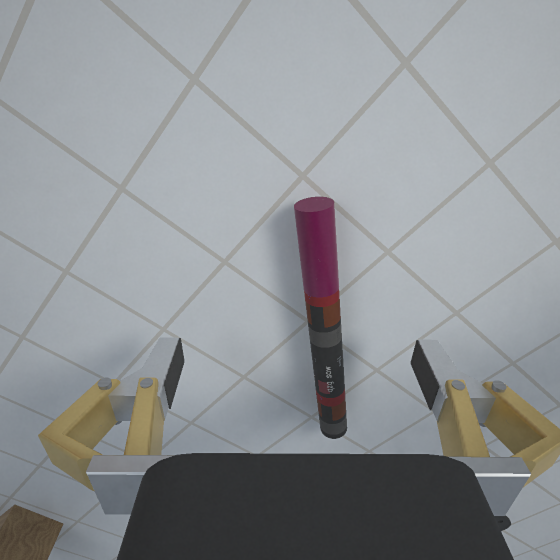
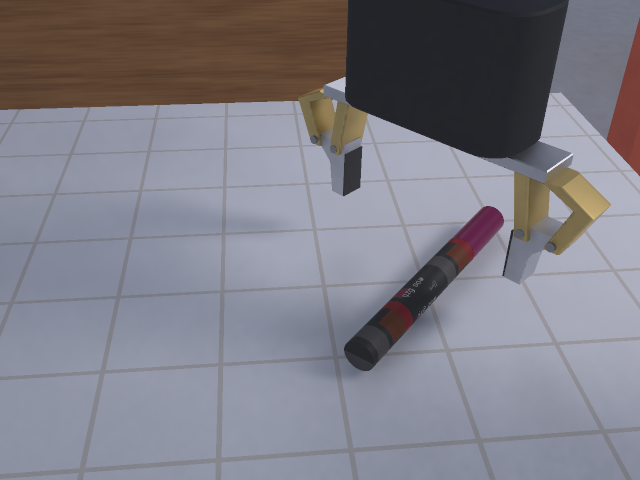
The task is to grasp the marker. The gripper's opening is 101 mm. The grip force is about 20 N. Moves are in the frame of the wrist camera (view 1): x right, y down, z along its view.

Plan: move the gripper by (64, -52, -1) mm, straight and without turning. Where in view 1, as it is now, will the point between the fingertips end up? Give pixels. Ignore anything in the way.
(446, 231)

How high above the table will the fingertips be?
2 mm

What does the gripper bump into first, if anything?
The marker

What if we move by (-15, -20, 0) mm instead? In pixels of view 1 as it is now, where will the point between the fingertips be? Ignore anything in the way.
(264, 305)

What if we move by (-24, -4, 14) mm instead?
(247, 337)

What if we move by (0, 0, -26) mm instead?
(301, 363)
